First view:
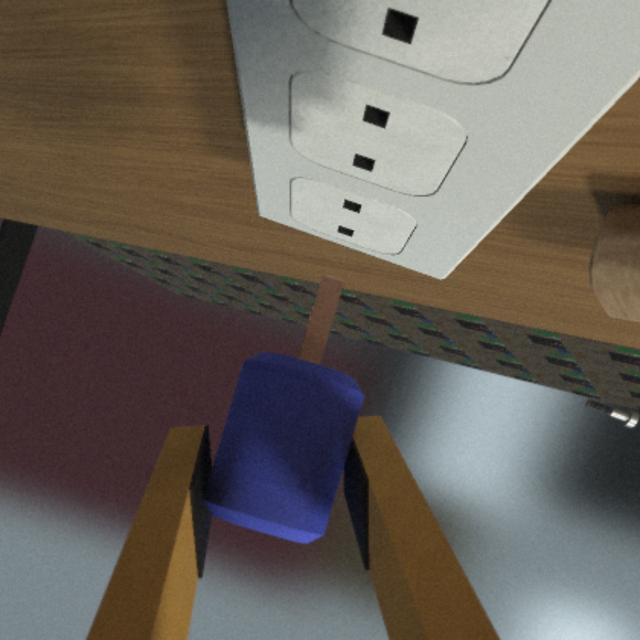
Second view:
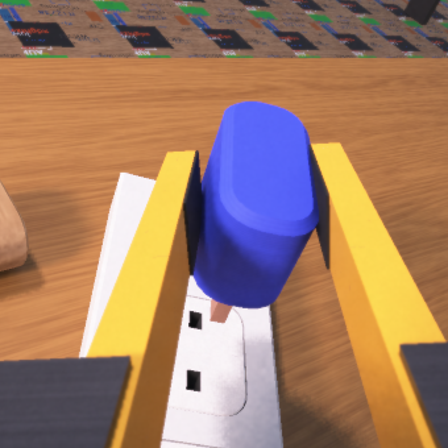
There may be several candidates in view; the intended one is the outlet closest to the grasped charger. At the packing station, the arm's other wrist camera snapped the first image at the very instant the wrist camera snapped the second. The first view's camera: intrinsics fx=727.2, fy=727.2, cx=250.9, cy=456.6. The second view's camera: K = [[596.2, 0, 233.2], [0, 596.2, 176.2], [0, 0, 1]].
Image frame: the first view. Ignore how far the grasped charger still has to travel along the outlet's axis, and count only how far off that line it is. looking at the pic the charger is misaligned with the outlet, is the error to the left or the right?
to the right
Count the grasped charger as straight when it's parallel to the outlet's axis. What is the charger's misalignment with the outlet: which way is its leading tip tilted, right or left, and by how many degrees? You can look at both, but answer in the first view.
Left, 4 degrees
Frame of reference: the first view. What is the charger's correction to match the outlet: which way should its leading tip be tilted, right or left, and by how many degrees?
Right, 4 degrees
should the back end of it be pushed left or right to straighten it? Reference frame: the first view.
left
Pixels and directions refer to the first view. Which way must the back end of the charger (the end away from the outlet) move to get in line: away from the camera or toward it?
Away from the camera
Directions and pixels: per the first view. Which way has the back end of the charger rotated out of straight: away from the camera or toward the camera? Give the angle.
Toward the camera, 4°
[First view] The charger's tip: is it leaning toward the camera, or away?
away
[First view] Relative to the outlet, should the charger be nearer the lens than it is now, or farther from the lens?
Nearer
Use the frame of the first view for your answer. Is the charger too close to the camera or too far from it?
Too far
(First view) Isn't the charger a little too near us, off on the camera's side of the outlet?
No
